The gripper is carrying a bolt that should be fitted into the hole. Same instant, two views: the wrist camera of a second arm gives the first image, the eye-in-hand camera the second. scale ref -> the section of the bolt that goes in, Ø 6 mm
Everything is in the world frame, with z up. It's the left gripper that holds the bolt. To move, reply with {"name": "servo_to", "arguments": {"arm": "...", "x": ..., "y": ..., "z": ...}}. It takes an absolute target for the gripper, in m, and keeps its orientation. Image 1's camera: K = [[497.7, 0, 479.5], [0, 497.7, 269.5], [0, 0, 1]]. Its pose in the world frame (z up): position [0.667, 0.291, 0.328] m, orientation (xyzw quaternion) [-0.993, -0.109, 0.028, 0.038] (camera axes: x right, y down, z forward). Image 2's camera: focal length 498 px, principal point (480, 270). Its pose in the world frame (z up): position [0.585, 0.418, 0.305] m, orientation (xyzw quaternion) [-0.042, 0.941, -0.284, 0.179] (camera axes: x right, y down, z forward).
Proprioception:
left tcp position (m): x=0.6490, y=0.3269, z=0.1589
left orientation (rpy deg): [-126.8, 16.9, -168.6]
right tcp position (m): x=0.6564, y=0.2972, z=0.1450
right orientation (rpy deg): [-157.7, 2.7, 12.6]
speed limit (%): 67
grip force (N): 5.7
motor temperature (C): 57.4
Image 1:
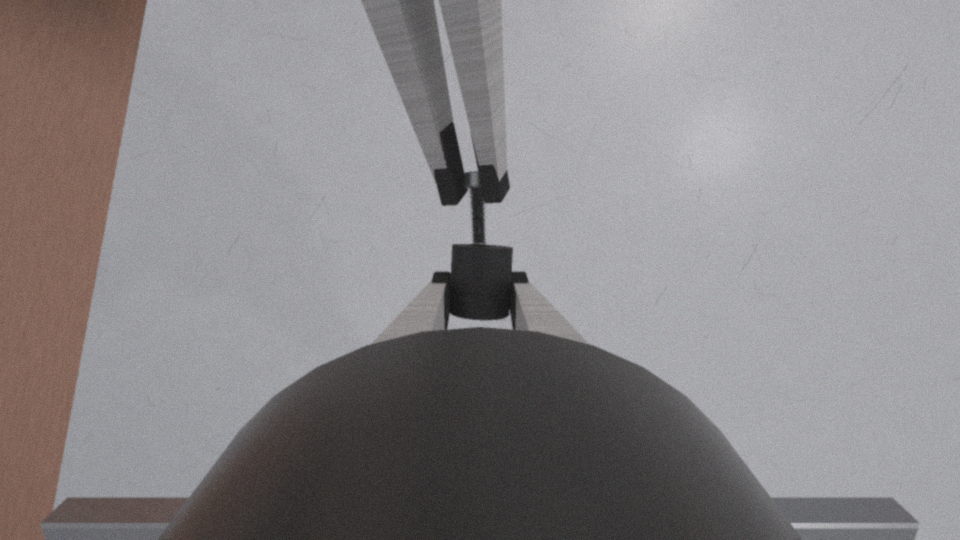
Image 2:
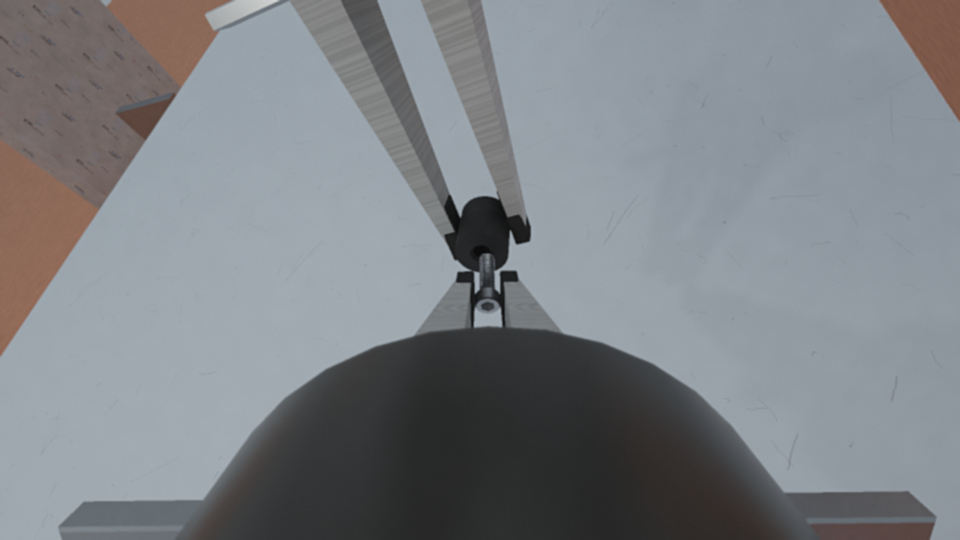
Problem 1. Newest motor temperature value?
57.4 C
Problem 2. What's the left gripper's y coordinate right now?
0.3269
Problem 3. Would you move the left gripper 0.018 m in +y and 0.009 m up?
{"name": "servo_to", "arguments": {"arm": "left", "x": 0.6490, "y": 0.3449, "z": 0.1679}}
